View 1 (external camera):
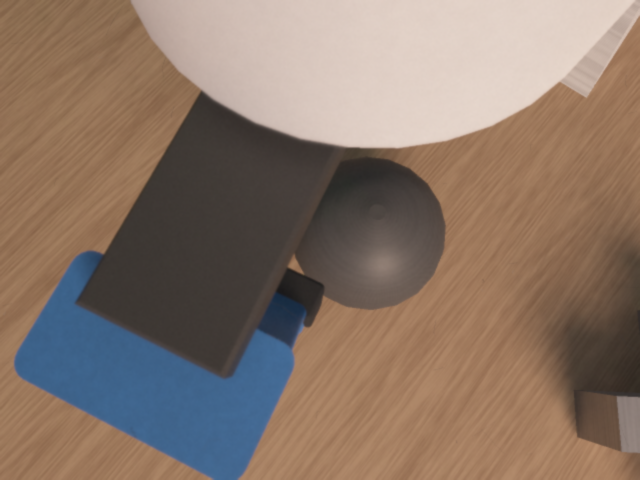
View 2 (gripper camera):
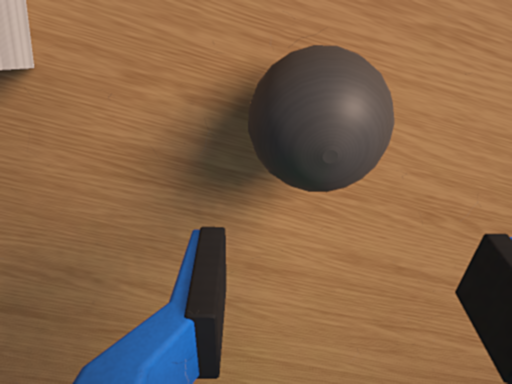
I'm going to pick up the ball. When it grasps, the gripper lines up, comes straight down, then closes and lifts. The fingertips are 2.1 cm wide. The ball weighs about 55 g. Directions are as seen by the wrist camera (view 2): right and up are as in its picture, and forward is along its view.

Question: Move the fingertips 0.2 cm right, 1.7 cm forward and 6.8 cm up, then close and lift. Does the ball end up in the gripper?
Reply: No

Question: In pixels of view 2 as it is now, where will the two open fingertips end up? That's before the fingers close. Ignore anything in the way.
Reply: (235, 42) and (444, 49)

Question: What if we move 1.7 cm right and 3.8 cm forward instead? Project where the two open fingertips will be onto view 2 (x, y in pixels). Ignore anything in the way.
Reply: (279, 241) and (457, 245)
